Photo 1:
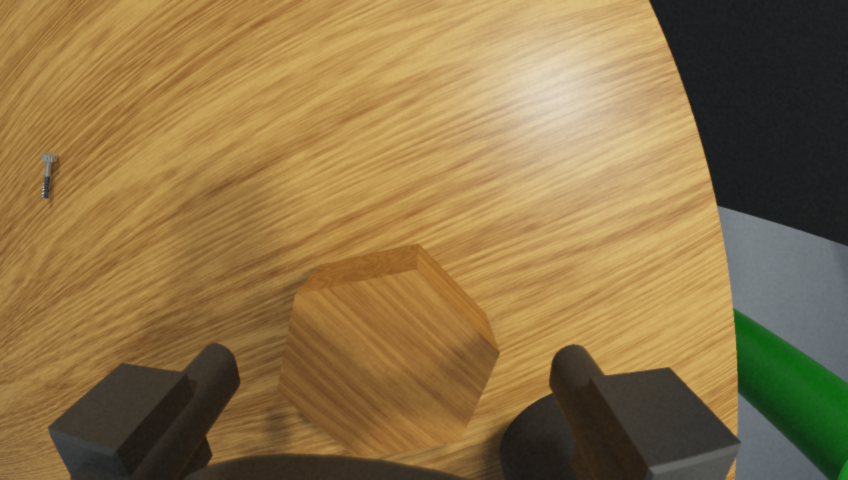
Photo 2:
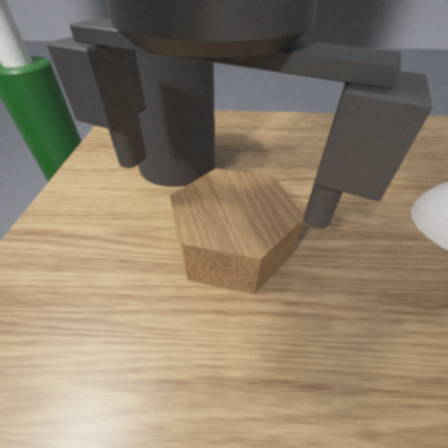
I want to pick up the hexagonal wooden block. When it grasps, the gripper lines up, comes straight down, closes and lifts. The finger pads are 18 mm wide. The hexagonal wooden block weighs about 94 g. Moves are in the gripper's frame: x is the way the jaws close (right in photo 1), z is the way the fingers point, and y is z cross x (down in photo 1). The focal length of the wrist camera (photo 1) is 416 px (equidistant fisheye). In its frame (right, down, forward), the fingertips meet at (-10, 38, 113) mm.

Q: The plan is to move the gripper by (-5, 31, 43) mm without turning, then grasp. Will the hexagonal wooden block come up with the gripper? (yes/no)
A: yes

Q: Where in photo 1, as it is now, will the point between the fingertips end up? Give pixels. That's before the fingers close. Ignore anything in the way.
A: (388, 382)

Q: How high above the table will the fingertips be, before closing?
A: 15 mm
